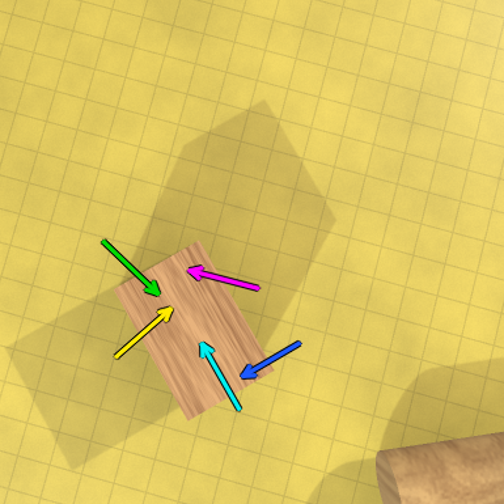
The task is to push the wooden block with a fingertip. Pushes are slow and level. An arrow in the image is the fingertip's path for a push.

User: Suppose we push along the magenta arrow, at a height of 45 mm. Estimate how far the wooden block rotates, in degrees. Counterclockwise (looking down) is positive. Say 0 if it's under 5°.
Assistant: 25
